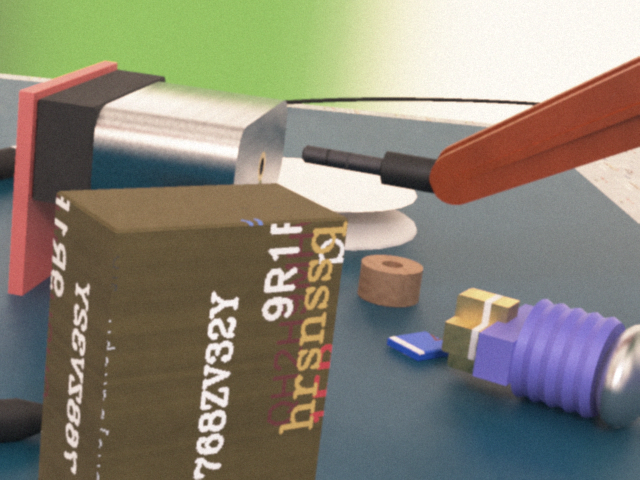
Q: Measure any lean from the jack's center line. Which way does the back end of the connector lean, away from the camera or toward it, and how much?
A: Toward the camera, 7 degrees.
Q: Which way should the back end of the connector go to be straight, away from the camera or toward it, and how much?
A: Away from the camera, 7 degrees.
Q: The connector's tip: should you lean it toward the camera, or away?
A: toward
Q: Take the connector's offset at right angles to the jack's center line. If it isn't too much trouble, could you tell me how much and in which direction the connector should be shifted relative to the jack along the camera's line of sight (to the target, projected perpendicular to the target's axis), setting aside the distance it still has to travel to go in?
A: 23.0 mm away from the camera
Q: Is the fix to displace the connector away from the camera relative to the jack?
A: Yes
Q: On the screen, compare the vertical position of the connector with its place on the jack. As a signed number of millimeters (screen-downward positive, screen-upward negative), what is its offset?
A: -7.0 mm
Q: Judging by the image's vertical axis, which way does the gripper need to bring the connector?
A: Down
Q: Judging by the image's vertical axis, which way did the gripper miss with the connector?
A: Up
